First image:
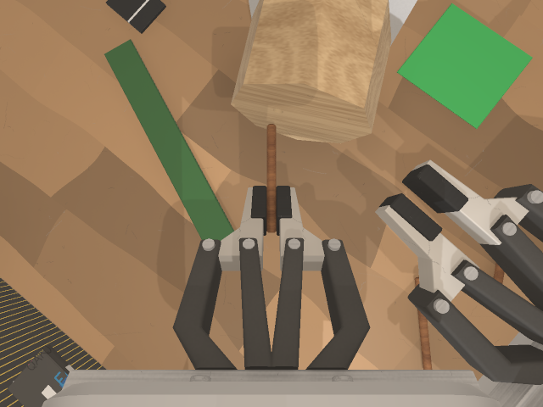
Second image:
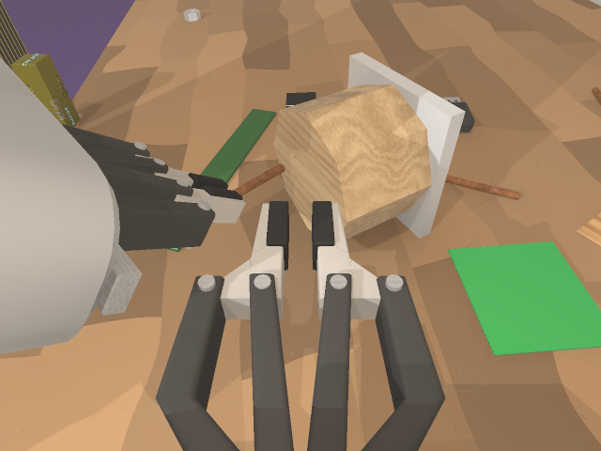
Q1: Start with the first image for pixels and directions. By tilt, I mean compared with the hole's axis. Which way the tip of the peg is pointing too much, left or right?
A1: It points too much to the left.

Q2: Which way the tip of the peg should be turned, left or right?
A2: It should be turned to the right.

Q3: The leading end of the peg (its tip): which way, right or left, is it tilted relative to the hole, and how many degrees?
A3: Left, 13.0°

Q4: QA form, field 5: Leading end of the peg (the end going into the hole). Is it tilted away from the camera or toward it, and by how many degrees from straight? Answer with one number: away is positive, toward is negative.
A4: 1.7°

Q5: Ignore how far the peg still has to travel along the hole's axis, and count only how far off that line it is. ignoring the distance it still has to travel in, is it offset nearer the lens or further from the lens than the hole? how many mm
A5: further from the lens, 3.1 mm

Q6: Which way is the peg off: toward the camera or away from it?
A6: Away from the camera, 3.1 mm.

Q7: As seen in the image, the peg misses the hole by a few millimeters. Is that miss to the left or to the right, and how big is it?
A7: To the left, 1.5 mm

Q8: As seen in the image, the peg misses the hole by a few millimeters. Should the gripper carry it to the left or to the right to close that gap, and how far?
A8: To the right, 1.5 mm

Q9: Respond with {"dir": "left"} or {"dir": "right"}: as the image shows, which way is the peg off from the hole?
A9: {"dir": "left"}
